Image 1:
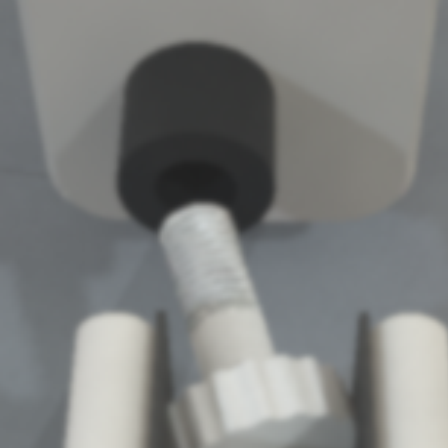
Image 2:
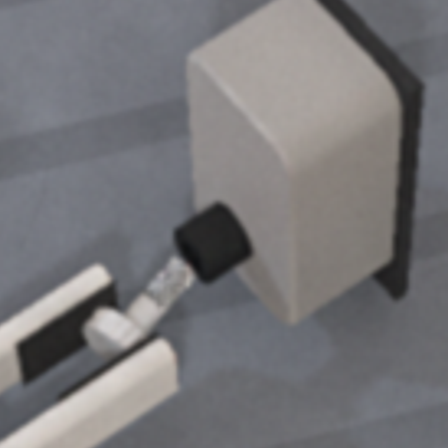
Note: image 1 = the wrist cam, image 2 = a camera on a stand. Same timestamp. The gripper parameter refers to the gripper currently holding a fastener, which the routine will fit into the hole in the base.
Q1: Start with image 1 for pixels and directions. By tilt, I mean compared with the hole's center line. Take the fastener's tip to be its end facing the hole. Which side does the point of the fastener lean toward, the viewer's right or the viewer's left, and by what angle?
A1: The viewer's left, 15.6°
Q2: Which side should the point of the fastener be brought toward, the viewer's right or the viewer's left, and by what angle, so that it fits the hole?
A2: The viewer's right, 15.6°
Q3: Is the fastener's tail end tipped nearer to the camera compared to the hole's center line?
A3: No
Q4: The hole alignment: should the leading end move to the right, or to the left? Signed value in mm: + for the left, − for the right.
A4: 0.1
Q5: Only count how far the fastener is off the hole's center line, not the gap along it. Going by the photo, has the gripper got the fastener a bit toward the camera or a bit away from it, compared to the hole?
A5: A bit away from the camera, 2.8 mm.
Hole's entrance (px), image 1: (196, 189)
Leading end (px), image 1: (195, 227)
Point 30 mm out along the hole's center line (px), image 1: (186, 422)
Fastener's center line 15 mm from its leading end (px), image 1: (230, 339)
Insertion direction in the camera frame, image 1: [0.00, -0.82, 0.57]
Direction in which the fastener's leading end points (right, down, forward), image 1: [-0.26, -0.82, 0.51]
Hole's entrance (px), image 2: (191, 256)
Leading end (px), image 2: (183, 268)
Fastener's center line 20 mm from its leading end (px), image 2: (136, 323)
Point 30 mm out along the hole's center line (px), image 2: (99, 317)
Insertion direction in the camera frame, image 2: [0.80, -0.55, 0.23]
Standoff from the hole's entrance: 3.0 mm
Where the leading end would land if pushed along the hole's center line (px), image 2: (192, 262)
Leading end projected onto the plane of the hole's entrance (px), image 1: (196, 207)
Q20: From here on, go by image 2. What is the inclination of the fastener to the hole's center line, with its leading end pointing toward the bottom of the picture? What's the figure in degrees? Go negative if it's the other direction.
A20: -15.1
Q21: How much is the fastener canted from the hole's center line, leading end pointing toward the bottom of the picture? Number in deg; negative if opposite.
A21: -15.1
